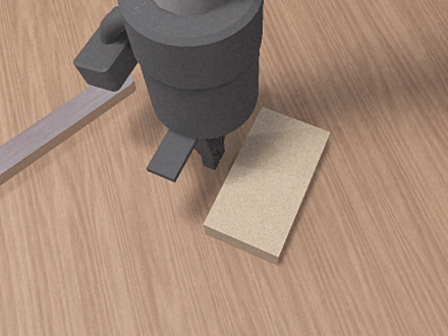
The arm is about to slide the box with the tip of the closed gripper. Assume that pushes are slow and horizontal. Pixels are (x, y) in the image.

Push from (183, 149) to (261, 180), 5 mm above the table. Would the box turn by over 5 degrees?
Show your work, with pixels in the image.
In the image, it goes mostly right.
The center of mass is at (269, 182).
The push's line passes through the center of mass.
Pushing right, through the center of mass, slides it with almost no turn.
Answer: No
